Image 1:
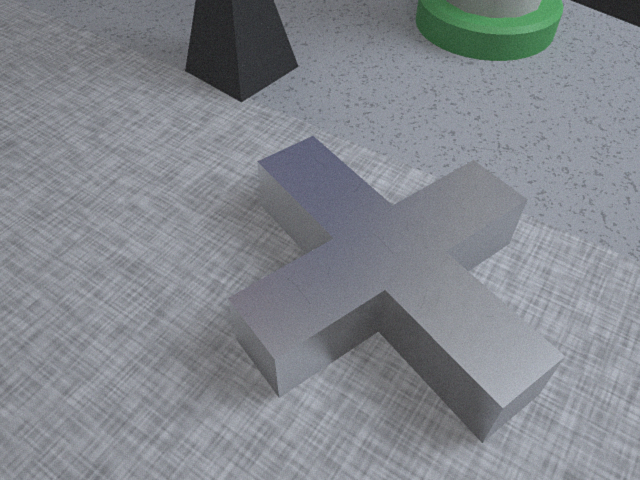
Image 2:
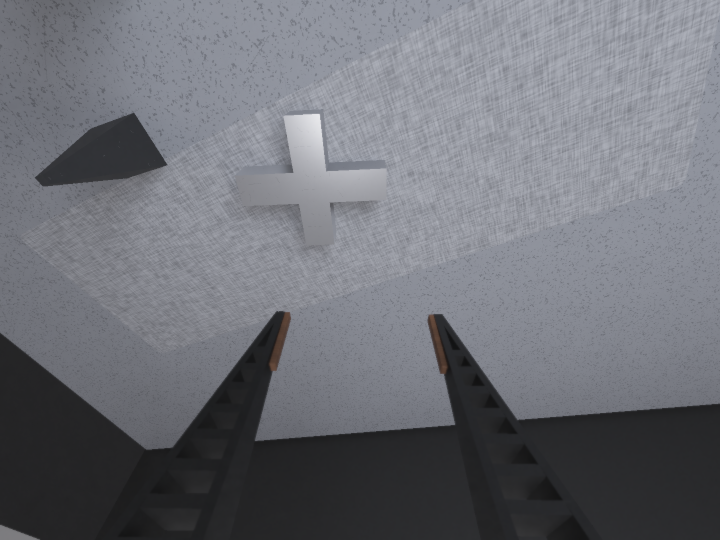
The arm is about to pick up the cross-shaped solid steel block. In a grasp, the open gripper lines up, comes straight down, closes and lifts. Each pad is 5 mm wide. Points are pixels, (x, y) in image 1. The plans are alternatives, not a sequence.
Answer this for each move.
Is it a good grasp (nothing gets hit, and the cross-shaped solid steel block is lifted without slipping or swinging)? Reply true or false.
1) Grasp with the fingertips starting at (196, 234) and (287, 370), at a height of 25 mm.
false
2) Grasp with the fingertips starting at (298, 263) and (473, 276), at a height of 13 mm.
true
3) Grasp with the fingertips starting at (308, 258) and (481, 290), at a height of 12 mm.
true
